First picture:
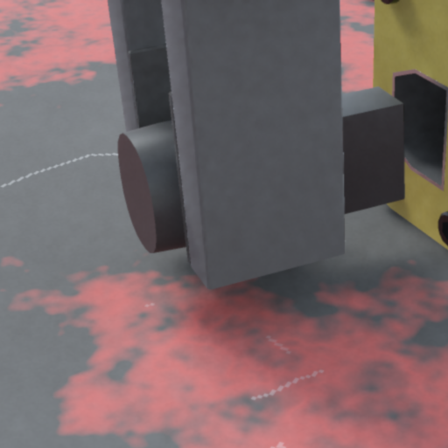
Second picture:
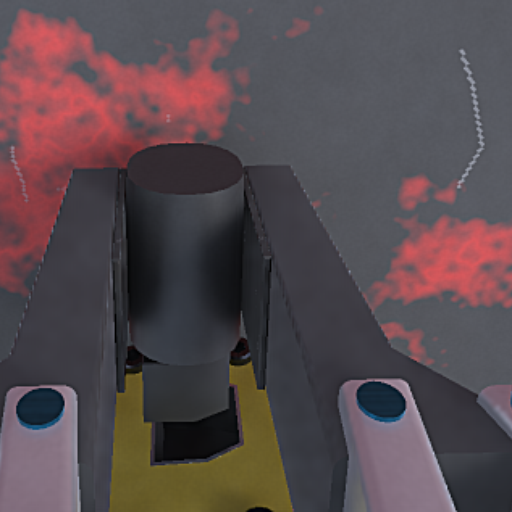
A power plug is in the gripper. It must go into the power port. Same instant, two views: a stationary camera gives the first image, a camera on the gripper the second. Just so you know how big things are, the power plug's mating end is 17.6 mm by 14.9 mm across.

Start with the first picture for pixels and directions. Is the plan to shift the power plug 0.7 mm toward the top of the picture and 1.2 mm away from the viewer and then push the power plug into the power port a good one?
Not yet. Swing the power plug's back end 6.2 degrees toward the viewer, pivoting on its tip. Twist it 2.1 degrees clockwise, as seen from its back end. Then make that move, and push it straight in.
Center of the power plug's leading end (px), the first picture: [384, 136]
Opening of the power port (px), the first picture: [418, 123]
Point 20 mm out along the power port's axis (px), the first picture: [321, 148]
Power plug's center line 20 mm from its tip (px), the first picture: [278, 161]
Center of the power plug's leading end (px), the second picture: [184, 384]
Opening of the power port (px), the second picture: [195, 416]
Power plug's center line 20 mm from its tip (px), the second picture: [184, 293]
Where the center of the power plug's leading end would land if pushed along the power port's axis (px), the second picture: [188, 417]
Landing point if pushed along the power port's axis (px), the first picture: [423, 126]

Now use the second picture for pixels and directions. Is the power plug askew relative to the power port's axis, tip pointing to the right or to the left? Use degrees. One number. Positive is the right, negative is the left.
-6.2

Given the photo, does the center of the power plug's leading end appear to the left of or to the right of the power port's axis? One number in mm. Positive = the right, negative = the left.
-1.4

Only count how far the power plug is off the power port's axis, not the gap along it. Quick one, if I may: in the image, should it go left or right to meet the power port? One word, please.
right
